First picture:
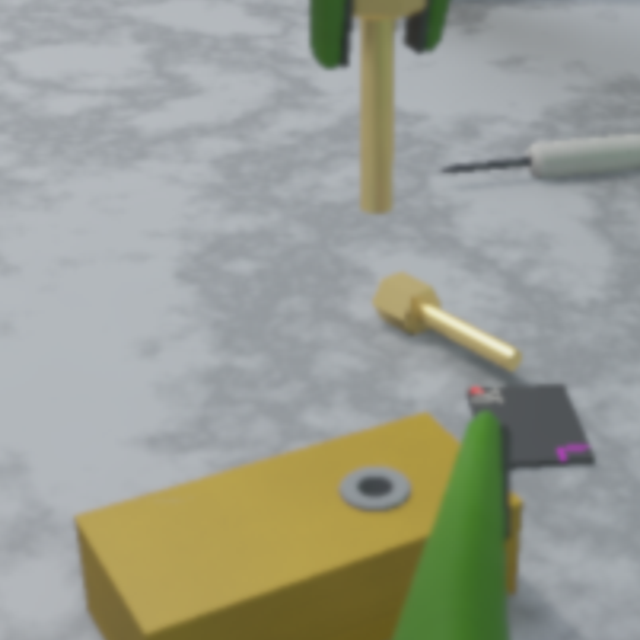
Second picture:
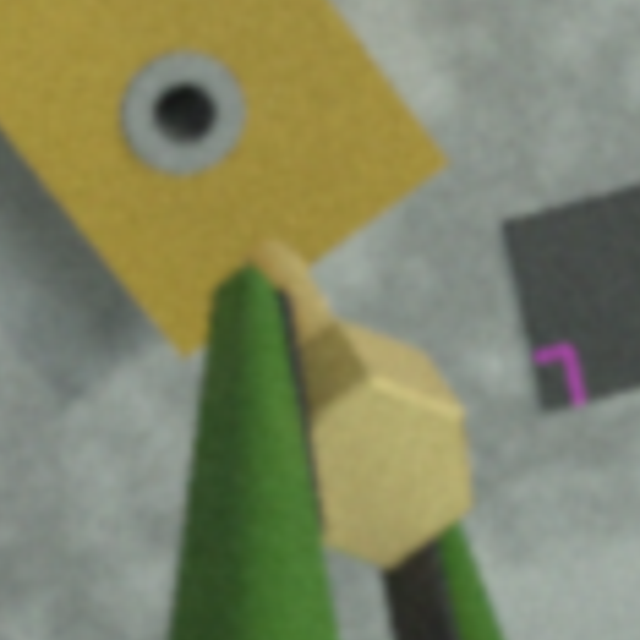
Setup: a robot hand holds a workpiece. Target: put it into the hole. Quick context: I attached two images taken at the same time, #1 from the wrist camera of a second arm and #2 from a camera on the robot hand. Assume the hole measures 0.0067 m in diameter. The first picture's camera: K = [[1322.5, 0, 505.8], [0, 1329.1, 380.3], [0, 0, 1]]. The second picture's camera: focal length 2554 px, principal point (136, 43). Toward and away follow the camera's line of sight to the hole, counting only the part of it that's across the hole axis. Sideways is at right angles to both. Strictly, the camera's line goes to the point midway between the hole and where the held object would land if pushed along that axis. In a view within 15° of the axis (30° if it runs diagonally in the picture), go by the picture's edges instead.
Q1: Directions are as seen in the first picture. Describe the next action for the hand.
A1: It's lined up and straight, so push it straight in.
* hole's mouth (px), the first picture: (375, 485)
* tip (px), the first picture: (376, 207)
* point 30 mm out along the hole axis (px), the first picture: (376, 343)
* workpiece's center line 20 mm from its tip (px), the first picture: (377, 88)
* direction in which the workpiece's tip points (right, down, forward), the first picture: [-0.05, 0.86, 0.51]
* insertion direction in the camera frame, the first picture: [-0.05, 0.86, 0.51]
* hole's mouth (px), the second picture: (184, 114)
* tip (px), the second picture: (270, 272)
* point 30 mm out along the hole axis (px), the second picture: (226, 191)
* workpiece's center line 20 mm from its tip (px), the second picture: (313, 351)
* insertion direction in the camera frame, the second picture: [-0.11, -0.21, 0.97]
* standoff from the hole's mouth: 55 mm
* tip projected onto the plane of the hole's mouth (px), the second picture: (184, 114)
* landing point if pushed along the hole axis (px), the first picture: (375, 485)
